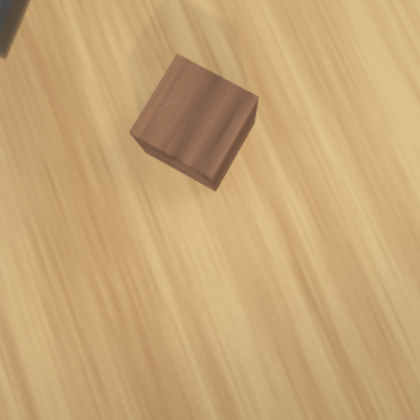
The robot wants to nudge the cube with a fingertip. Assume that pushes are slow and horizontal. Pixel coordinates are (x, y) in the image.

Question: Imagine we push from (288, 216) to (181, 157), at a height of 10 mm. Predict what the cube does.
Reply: It slides, and turns clockwise by about 40° (seen from above).

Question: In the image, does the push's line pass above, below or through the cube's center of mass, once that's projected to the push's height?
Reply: Below it

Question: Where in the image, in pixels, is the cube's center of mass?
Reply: (197, 127)
